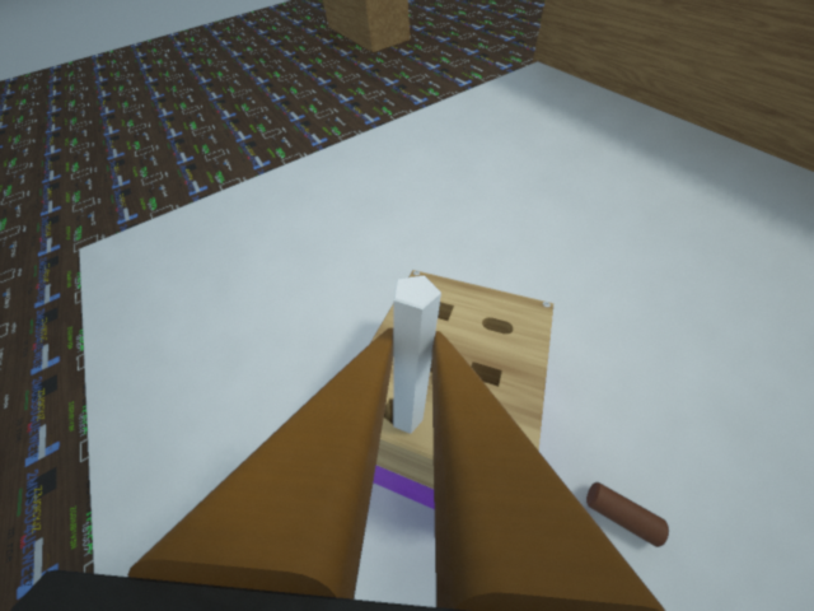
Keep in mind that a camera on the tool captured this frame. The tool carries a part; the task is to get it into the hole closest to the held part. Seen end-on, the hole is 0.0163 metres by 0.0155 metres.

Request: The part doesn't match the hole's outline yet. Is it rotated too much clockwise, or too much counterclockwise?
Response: It's rotated too much counterclockwise.
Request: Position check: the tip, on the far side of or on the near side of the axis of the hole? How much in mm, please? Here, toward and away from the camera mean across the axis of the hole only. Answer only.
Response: 5 mm to the near side
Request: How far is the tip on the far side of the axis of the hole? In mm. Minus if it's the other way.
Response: -5
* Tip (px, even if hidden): (407, 419)
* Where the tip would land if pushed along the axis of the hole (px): (407, 419)
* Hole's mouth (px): (396, 410)
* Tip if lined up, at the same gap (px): (396, 410)
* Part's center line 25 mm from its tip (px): (408, 395)
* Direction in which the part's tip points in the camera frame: [-0.03, 0.70, 0.71]
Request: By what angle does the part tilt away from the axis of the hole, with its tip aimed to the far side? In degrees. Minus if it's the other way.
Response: -0.3
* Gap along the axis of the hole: 0 mm
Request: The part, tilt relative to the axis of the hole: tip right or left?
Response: Left
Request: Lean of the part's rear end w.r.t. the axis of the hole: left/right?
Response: Right
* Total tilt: 2.4°
